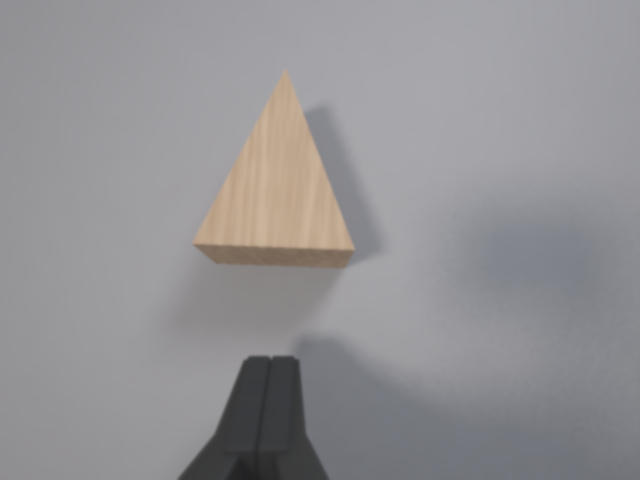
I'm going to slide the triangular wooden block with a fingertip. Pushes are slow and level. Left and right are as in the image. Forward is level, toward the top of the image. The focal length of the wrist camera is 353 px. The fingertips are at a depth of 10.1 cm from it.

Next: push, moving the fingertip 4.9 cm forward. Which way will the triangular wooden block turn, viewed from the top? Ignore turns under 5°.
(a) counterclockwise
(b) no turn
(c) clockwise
b

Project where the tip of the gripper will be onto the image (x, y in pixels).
(277, 227)

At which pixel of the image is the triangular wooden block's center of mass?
(281, 198)

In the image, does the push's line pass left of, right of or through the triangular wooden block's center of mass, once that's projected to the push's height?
Through it

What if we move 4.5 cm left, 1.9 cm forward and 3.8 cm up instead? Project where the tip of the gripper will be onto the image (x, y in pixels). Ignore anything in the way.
(22, 313)

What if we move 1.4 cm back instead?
(270, 446)

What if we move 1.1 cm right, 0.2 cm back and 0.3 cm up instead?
(310, 400)

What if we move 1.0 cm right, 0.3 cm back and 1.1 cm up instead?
(307, 409)

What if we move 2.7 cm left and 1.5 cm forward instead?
(183, 336)

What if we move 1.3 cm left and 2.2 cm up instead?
(206, 405)

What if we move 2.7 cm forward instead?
(275, 295)
